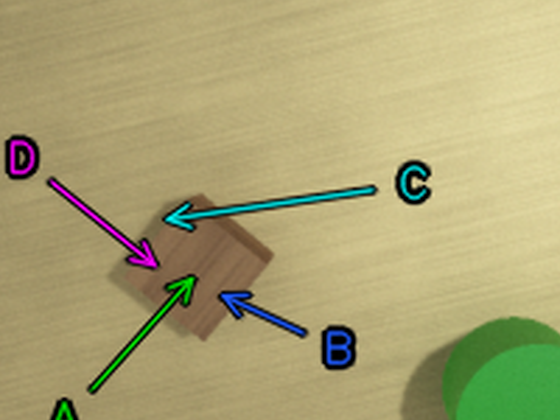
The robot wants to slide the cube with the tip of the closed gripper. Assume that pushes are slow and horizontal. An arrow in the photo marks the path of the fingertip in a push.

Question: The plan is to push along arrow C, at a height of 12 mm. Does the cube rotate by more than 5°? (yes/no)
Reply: yes
